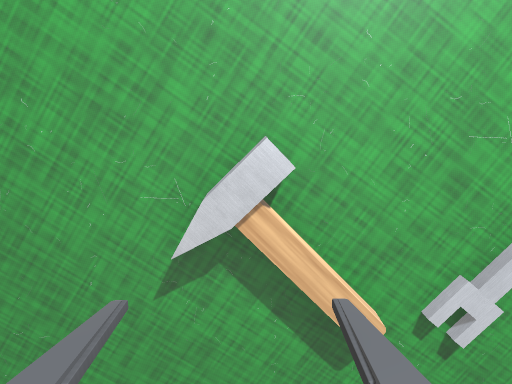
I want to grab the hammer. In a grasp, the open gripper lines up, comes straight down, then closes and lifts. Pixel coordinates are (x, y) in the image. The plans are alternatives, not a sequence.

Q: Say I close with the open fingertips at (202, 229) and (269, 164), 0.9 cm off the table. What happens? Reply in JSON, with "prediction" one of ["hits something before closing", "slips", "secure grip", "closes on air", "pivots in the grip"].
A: {"prediction": "hits something before closing"}

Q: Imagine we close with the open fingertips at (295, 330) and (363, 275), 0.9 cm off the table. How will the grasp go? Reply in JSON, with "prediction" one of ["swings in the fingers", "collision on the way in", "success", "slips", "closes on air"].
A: {"prediction": "swings in the fingers"}
